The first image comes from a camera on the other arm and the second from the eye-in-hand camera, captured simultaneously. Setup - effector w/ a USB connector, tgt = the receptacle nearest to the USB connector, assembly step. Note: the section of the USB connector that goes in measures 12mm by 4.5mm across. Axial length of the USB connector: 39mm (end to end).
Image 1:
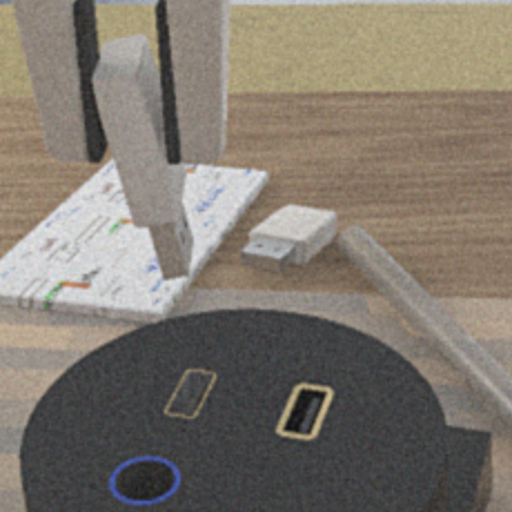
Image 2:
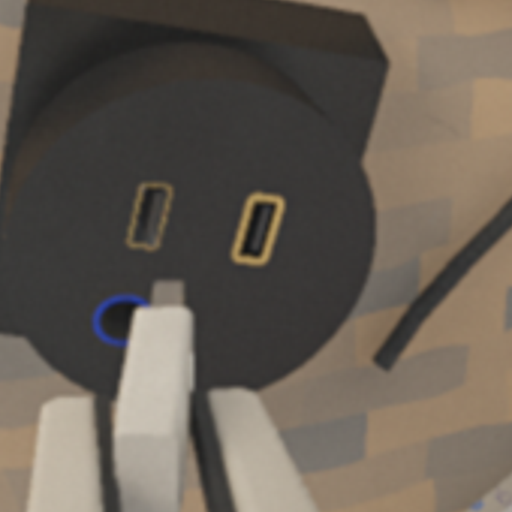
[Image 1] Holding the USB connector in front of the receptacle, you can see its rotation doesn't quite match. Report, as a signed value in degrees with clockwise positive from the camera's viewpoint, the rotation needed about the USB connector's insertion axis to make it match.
+15.0 degrees
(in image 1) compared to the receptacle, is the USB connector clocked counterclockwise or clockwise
counterclockwise
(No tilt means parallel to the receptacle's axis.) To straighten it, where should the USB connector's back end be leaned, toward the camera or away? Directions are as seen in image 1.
It should be leaned toward the camera.
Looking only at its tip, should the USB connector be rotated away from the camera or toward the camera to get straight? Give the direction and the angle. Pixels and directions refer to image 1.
Away from the camera, 3.7°
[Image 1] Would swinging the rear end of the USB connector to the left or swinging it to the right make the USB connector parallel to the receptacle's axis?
right
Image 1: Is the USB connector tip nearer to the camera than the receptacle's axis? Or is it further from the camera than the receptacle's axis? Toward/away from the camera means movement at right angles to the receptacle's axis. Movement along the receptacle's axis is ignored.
nearer
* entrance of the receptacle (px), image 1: (191, 393)
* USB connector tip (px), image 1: (179, 260)
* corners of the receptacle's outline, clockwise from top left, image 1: (188, 370), (215, 374), (193, 417), (165, 412)
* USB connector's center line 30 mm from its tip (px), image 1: (134, 107)
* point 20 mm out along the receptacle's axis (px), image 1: (184, 304)
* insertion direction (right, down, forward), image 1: [0.02, 0.87, 0.50]
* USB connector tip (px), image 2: (170, 313)
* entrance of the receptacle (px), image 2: (149, 216)
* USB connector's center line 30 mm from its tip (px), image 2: (154, 435)
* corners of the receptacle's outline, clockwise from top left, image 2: (143, 184), (170, 188), (156, 247), (129, 243)
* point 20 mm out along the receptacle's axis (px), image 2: (162, 270)
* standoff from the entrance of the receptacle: 30.3 mm
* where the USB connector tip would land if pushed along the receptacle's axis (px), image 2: (149, 224)
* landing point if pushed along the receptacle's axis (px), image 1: (189, 399)
